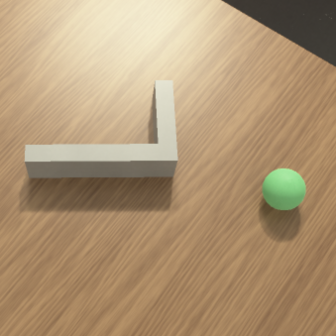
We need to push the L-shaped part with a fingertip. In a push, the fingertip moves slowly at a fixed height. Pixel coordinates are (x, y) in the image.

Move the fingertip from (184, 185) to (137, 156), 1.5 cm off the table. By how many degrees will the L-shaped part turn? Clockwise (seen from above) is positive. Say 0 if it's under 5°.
-15
